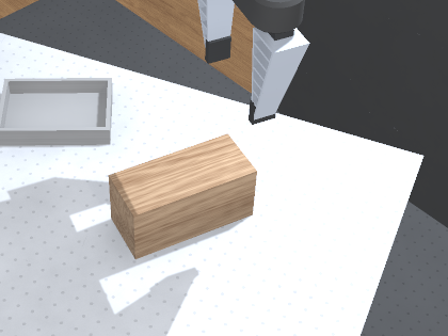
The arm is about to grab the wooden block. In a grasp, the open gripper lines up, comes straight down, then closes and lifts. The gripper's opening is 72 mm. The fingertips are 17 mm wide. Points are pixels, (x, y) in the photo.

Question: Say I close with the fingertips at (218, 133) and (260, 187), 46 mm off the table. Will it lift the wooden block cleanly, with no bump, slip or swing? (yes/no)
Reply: yes
